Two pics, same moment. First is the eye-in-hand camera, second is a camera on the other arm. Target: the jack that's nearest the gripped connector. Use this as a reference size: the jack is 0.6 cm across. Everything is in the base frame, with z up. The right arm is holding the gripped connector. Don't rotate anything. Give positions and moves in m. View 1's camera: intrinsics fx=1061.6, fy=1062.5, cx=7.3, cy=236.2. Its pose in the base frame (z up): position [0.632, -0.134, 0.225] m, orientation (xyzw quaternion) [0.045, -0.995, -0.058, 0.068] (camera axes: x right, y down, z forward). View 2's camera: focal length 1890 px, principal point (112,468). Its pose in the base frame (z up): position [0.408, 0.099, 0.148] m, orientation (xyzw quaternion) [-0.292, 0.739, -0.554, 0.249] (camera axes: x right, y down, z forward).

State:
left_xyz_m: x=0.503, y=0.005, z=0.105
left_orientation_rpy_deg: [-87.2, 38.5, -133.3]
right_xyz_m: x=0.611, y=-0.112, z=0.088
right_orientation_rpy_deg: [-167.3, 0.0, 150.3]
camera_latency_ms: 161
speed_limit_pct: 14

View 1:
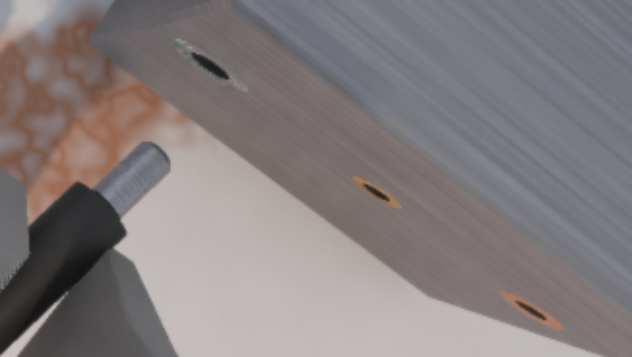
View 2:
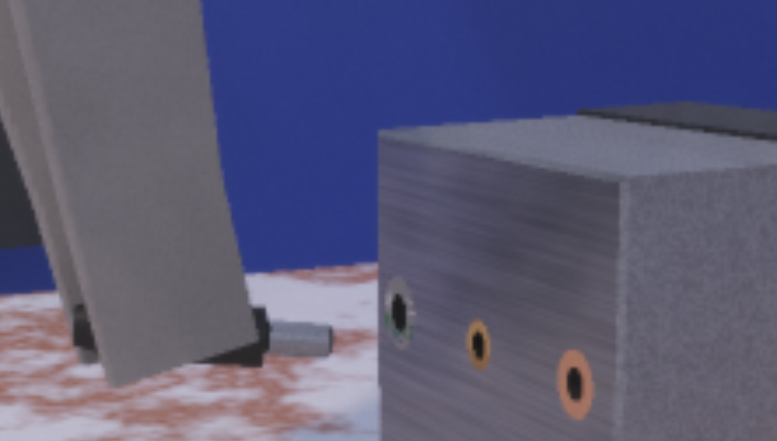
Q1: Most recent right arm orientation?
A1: [-167.3, 0.0, 150.3]

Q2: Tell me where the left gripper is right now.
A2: x=0.503, y=0.005, z=0.105

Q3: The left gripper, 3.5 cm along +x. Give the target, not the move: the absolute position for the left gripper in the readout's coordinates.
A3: x=0.538, y=0.005, z=0.105

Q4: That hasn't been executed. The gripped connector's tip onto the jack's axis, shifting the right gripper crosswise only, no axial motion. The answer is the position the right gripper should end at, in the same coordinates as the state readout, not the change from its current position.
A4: x=0.613, y=-0.113, z=0.091
